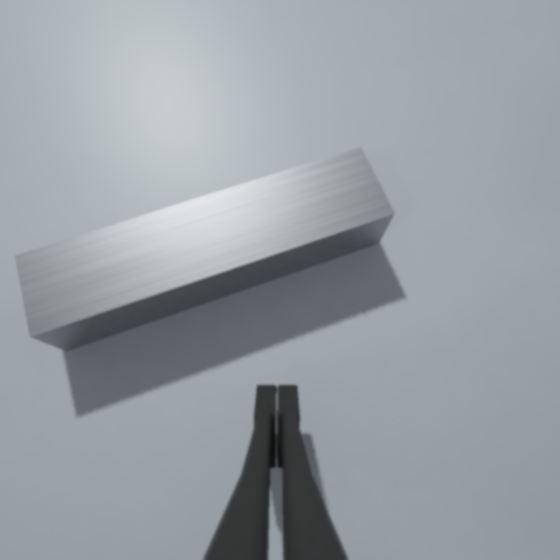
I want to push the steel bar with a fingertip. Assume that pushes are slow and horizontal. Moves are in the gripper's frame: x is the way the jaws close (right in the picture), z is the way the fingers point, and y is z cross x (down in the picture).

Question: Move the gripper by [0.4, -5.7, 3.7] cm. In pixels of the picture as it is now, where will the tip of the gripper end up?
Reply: [290, 219]

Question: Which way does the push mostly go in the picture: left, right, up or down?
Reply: up

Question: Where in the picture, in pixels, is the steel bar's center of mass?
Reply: [213, 249]

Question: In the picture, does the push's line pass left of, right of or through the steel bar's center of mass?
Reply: Right of it

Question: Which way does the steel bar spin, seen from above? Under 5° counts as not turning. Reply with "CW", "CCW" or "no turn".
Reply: CCW
